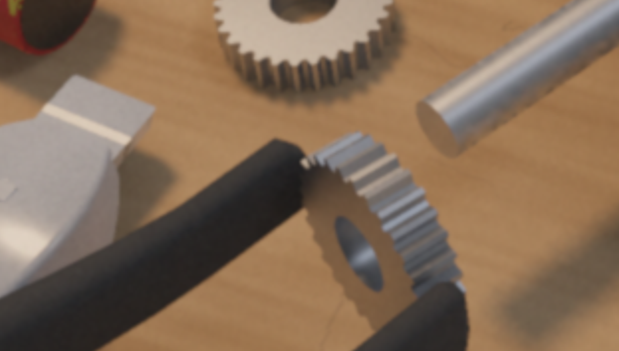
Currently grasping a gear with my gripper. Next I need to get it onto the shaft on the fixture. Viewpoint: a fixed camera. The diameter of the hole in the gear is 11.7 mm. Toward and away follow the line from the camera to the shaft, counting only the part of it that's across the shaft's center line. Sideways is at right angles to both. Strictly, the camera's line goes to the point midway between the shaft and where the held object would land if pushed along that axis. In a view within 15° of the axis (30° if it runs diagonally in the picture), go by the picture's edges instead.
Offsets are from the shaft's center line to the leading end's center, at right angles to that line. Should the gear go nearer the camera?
No
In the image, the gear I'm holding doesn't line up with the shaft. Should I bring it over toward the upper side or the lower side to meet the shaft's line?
upper
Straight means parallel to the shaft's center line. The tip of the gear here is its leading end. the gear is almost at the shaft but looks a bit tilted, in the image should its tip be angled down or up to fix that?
its tip should be angled up.
